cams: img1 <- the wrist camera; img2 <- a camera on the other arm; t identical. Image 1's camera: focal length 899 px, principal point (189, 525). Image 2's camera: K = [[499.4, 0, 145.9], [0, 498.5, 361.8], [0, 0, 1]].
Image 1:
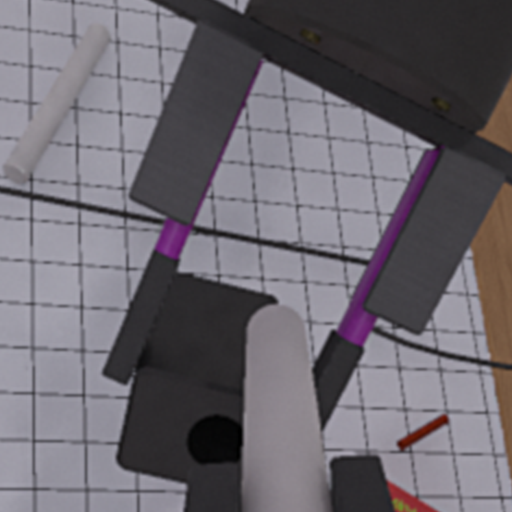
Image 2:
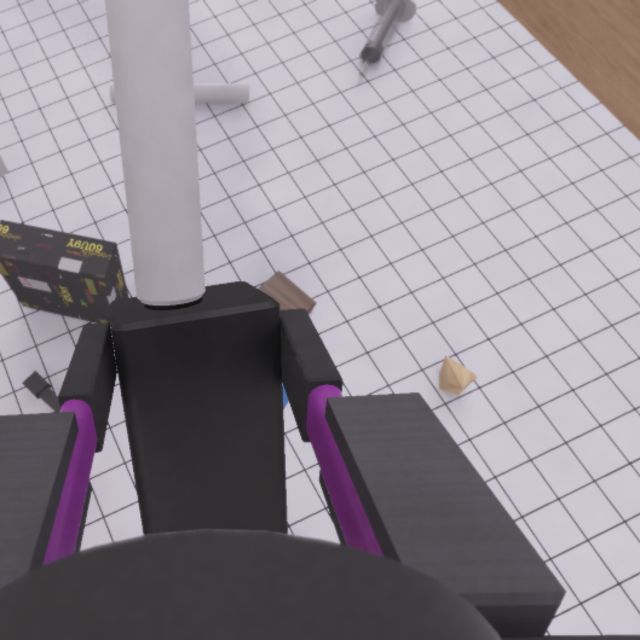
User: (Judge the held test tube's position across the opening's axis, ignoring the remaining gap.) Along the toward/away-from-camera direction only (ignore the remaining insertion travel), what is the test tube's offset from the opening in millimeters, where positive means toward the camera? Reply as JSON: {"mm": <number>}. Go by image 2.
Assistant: {"mm": 37.9}

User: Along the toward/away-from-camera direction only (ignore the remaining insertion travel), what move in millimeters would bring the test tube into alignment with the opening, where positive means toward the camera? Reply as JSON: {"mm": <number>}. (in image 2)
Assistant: {"mm": -37.9}

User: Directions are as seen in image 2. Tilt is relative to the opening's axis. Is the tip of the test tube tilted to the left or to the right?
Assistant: The tip is tilted to the left.

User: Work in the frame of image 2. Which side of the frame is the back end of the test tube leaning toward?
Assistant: Right

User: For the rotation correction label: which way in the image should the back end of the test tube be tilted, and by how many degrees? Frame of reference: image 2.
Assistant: Left, 2°
